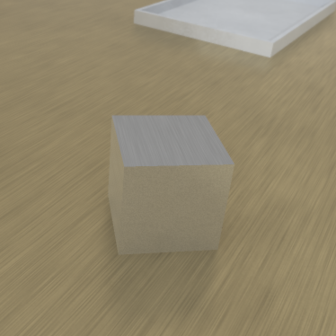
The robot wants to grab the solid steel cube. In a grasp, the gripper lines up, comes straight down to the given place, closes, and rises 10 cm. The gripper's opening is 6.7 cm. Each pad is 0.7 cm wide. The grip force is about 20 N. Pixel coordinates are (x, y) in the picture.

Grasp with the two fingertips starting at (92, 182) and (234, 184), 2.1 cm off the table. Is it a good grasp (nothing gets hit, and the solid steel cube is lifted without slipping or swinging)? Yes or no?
Yes
